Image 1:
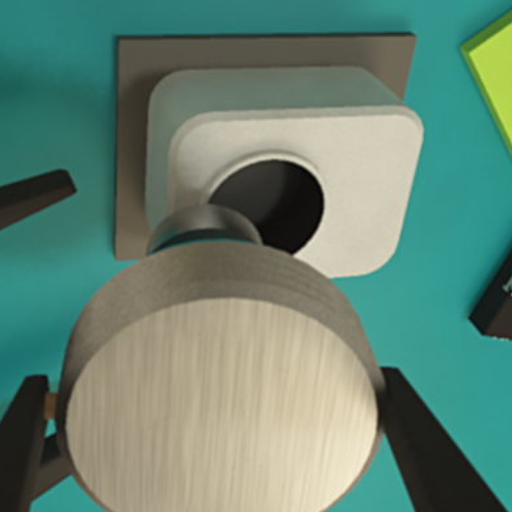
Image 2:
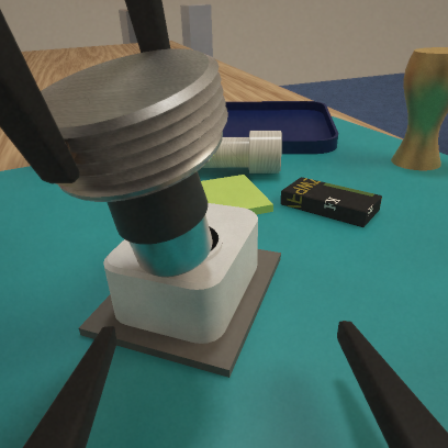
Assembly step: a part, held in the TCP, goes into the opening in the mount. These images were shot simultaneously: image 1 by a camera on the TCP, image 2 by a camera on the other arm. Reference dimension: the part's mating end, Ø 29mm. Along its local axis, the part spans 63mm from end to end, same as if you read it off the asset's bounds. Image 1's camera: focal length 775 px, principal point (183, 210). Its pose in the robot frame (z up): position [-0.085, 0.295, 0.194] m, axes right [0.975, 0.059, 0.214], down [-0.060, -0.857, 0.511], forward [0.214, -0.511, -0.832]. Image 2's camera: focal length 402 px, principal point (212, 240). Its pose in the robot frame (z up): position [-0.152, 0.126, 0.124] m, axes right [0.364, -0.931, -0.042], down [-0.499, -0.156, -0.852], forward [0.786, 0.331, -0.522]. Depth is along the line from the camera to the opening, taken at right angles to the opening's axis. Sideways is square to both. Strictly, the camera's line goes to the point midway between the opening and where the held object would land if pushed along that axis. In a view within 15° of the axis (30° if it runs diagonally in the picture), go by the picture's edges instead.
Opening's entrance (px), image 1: (264, 215)
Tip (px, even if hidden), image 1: (204, 255)
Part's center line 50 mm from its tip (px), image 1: (217, 382)
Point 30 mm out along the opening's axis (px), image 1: (305, 286)
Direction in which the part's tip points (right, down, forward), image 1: [-0.02, -0.42, 0.91]
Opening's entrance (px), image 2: (180, 239)
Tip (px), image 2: (175, 250)
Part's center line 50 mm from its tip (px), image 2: (131, 127)
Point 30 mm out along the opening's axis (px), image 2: (174, 173)
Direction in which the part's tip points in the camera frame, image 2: [0.21, 0.75, 0.63]
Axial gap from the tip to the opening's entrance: 0.0062 m
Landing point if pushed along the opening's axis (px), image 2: (177, 264)
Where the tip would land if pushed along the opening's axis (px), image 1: (198, 241)

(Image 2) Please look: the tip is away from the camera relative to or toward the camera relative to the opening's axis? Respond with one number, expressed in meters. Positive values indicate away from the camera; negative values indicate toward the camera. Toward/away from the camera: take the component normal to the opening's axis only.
-0.0178

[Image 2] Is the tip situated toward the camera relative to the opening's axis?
Yes

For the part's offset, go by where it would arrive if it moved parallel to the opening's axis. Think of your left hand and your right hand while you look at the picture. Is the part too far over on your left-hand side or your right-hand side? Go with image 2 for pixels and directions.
It's too far over on the left-hand side.

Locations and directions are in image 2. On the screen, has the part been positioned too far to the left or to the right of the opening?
It has been positioned too far to the left.

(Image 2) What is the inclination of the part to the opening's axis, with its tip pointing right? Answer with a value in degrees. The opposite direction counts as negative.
10

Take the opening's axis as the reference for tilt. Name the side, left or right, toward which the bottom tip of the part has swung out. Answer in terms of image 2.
right

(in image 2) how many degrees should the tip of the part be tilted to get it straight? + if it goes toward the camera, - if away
+7°

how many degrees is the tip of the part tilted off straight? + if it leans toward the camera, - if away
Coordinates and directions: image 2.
-7°

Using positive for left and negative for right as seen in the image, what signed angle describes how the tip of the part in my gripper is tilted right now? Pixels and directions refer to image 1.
-7°

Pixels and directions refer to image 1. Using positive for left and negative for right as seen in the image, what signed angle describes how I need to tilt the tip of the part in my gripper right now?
7°
